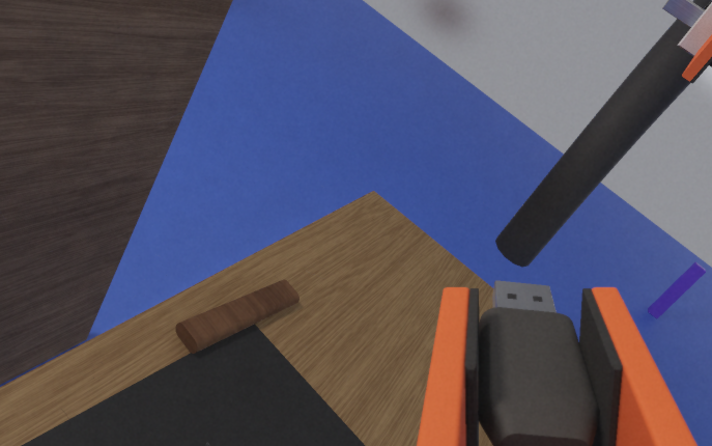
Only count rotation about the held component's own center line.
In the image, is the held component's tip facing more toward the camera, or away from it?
Away
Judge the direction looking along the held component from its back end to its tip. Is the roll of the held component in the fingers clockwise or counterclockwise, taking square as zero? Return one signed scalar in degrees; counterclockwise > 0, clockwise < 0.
-6.9
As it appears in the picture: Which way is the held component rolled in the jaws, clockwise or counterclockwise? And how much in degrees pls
Clockwise, 6.9 degrees
